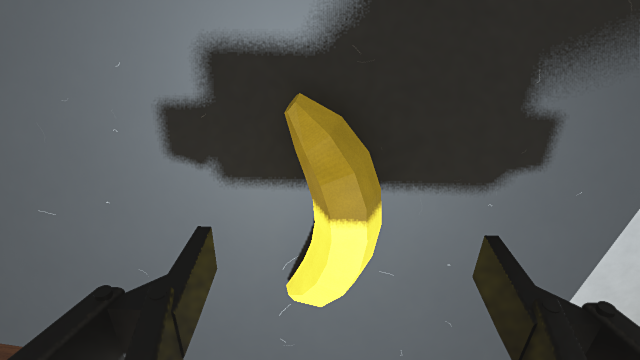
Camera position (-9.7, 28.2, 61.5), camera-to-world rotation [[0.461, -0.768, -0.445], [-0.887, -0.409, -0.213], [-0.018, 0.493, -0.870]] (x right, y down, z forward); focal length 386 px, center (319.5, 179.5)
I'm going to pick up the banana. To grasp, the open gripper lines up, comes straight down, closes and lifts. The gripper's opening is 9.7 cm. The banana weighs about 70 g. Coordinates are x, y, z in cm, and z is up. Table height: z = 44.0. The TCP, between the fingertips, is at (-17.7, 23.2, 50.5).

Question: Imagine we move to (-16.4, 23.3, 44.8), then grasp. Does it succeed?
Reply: Yes.

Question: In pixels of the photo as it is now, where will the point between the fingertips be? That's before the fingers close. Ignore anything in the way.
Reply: (352, 156)
